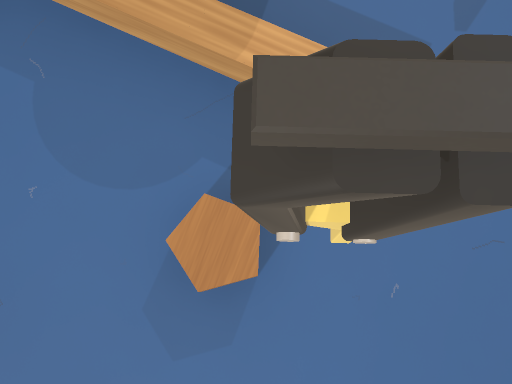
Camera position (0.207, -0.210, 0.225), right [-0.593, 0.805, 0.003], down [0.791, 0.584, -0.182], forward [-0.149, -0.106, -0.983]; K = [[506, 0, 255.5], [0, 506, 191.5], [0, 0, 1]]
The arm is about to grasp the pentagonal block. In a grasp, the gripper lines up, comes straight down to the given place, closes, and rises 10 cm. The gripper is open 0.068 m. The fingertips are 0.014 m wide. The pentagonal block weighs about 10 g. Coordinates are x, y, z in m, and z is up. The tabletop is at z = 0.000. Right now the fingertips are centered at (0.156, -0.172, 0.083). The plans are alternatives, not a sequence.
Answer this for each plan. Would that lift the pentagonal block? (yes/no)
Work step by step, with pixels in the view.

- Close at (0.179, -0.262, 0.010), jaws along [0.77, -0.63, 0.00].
Open fingertips: (119, 180) and (271, 143)
Their height above the table: 0.010 m
Way in: clear.
Between the pads: nothing. They close 0.009 m to the side of it.
Answer: no

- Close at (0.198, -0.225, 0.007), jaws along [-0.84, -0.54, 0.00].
Open fingertips: (233, 328) and (244, 169)
Their height above the table: 0.007 m
Way in: clear.
The fingers overlap it by 0.009 m from their tips.
Width at the pads: 0.034 m
Once gripped, the pads press on it about 20° from head-on.
Weight: about 10 g
Center of mass: (218, 244), 0.009 m horizontally from the middle of where it's gripped
The pads can hold that.
Answer: yes

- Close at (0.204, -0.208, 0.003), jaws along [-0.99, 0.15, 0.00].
Open fingertips: (204, 340) and (316, 226)
Their height above the table: 0.003 m
Way in: clear.
The fingers overlap it by 0.013 m from their tips.
They only catch its edge, so the first finger pushes it aside.
Answer: no

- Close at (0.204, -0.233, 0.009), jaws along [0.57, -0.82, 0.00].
Open fingertips: (133, 246) and (293, 250)
Their height above the table: 0.009 m
Way in: clear.
The fingers overlap it by 0.007 m from their tips.
Width at the pads: 0.038 m
Once gripped, the pads press on it head-on.
Weight: about 10 g
Center of mass: (218, 244), 0.002 m horizontally from the middle of where it's gripped
The pads can hold that.
Answer: yes

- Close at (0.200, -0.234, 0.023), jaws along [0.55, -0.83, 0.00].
Open fingertips: (131, 231) and (301, 239)
Their height above the table: 0.023 m
Way in: clear.
Between the pads: nothing. They close 0.007 m short of it.
Answer: no

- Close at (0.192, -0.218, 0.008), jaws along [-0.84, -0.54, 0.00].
Open fingertips: (254, 326) and (264, 167)
Their height above the table: 0.008 m
Way in: clear.
The fingers overlap it by 0.008 m from their tips.
Width at the pads: 0.028 m
Once gripped, the pads press on it about 20° from head-on.
Weight: about 10 g
Center of mass: (218, 244), 0.015 m horizontally from the middle of where it's gripped
The pads can hold that.
Answer: yes
